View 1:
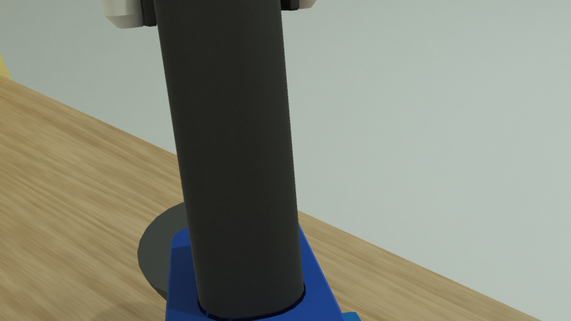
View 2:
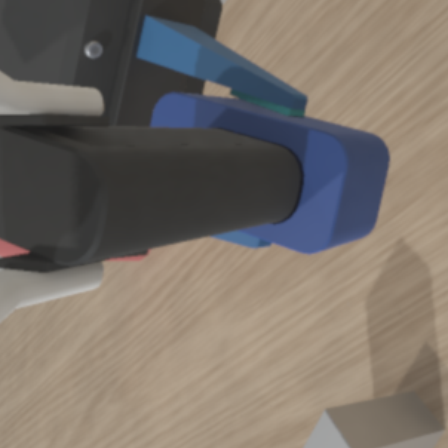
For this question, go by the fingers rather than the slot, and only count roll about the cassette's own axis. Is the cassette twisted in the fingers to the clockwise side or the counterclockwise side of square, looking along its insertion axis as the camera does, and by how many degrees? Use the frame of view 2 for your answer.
the clockwise side, 14 degrees

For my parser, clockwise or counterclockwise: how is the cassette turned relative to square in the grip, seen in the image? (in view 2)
clockwise
